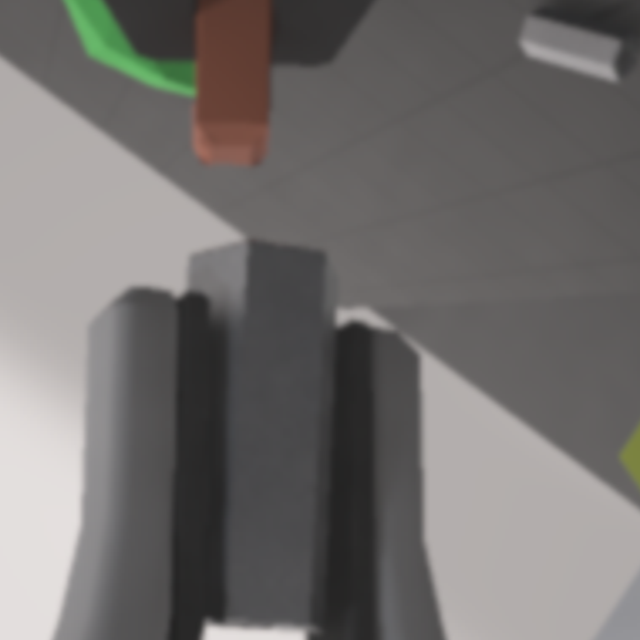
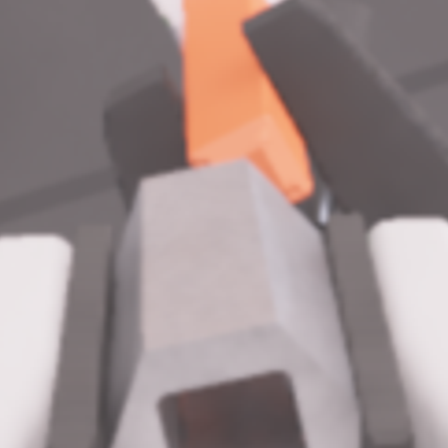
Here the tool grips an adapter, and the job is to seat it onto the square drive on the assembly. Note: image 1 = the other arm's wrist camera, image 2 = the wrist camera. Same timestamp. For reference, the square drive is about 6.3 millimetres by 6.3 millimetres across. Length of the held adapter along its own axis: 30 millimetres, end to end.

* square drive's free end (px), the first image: (230, 155)
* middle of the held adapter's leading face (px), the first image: (265, 264)
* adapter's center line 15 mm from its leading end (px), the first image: (255, 440)
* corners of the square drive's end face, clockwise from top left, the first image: (200, 141), (262, 143), (260, 169), (200, 167)
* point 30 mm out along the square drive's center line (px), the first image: (219, 503)
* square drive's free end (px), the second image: (250, 180)
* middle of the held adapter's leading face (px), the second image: (214, 253)
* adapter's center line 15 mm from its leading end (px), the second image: (223, 338)
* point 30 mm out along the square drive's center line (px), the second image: (274, 356)
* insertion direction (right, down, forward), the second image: [0.03, -0.20, 0.98]
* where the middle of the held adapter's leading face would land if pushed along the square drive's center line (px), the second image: (210, 203)
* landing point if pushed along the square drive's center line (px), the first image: (267, 156)
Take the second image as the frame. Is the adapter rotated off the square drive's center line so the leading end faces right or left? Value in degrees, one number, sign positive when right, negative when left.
-1
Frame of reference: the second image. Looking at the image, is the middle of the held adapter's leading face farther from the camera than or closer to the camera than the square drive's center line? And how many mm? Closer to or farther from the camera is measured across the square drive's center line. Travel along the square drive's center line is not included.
1.4 mm farther
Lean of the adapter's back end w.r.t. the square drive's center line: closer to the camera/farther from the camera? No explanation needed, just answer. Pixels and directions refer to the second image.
closer
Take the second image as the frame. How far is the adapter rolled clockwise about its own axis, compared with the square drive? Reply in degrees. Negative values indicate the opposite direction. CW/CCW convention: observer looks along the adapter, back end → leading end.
16
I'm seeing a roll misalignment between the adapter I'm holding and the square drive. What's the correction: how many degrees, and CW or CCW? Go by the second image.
16° CCW
